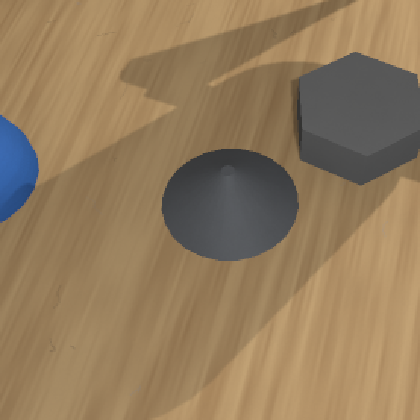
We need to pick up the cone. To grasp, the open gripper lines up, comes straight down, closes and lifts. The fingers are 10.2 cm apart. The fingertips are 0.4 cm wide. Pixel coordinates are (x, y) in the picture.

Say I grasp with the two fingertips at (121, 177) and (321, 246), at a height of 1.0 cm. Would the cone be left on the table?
Yes.
